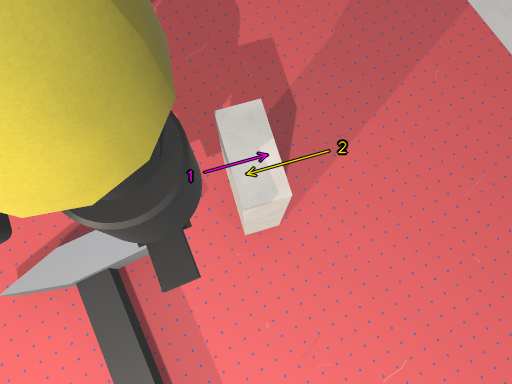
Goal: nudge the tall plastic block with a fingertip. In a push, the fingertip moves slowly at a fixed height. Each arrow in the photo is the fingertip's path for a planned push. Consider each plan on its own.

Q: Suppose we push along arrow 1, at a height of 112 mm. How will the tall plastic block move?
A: It starts to tip over.

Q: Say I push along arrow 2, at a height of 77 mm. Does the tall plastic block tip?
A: Yes.
